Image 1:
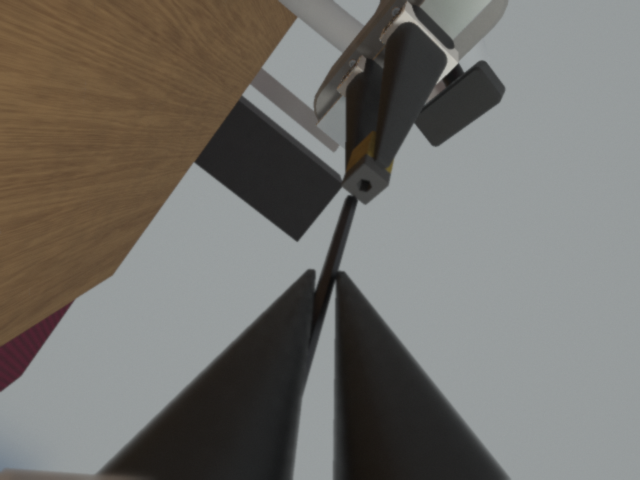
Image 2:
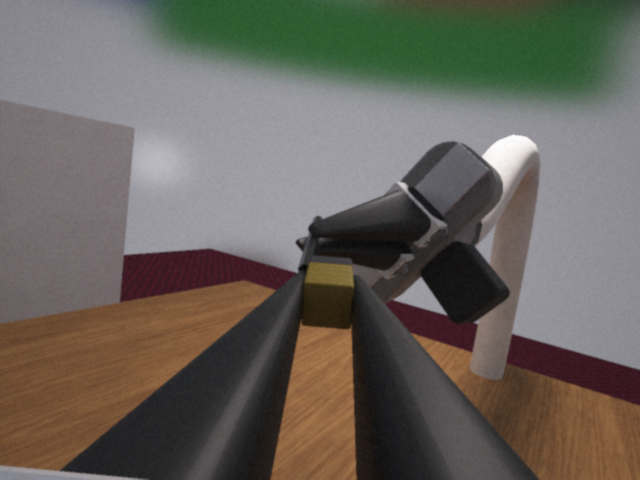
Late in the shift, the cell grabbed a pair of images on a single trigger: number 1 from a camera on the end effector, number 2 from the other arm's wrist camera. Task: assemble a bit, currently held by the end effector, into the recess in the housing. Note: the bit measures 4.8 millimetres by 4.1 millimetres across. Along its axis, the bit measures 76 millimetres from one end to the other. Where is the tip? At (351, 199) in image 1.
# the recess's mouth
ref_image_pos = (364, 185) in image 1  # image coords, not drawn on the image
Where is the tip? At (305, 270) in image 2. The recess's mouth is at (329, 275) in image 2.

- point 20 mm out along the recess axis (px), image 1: (354, 222)
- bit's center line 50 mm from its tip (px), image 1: (318, 309)
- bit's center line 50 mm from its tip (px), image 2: (314, 232)
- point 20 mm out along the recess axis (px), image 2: (331, 256)
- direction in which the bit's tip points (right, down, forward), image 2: [-0.05, 0.25, -0.97]
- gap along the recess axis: 0 mm
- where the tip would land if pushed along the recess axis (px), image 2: (305, 271)
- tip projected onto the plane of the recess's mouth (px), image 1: (351, 199)

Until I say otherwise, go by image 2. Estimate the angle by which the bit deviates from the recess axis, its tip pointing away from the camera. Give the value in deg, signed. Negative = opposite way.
0

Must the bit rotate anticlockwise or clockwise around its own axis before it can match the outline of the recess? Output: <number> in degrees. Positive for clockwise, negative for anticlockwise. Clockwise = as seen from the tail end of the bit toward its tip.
+11

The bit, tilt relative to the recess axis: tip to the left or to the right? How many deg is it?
0 deg
